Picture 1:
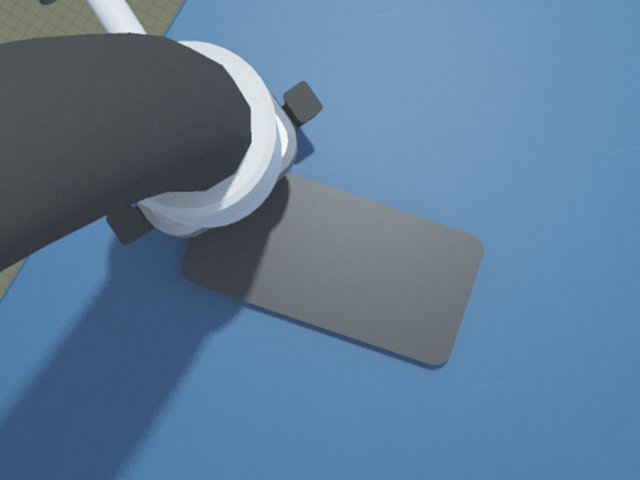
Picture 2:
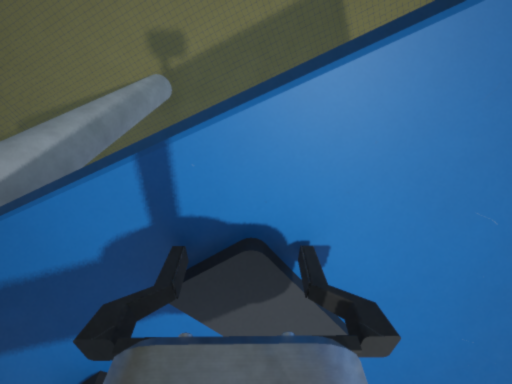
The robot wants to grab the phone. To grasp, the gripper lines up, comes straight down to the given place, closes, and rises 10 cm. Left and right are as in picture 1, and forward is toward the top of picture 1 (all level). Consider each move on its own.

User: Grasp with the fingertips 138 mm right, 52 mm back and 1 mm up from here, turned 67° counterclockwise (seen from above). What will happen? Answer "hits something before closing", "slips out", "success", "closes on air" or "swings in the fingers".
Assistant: slips out

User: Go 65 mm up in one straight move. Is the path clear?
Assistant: Yes
